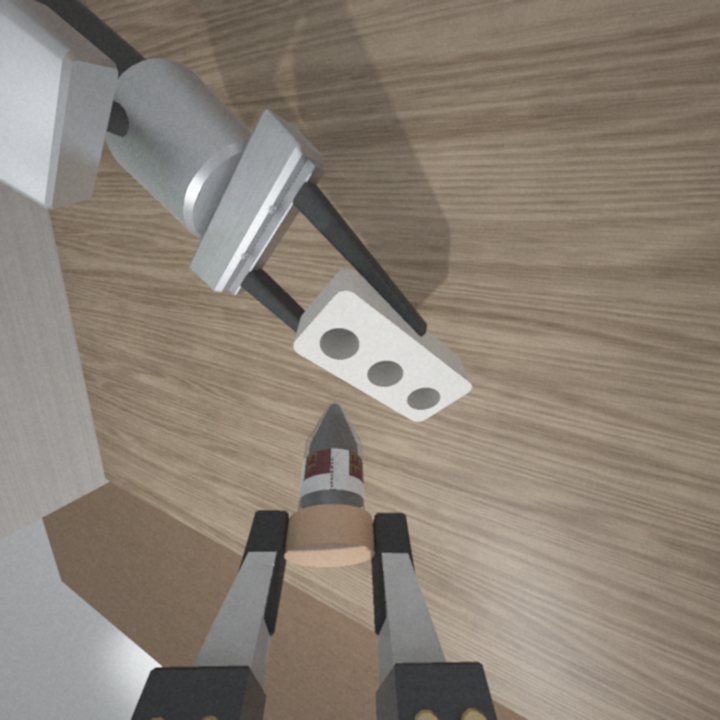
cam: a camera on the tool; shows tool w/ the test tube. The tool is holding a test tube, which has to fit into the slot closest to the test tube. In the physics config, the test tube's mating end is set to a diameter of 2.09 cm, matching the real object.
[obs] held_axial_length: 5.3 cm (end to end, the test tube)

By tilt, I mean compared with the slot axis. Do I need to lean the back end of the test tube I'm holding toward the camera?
Yes.
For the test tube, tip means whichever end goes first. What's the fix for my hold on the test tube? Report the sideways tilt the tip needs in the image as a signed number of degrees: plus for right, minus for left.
2°
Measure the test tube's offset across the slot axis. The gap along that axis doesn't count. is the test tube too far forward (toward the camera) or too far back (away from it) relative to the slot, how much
too far forward, 6 mm
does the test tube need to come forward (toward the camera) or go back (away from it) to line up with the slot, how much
back, 6 mm
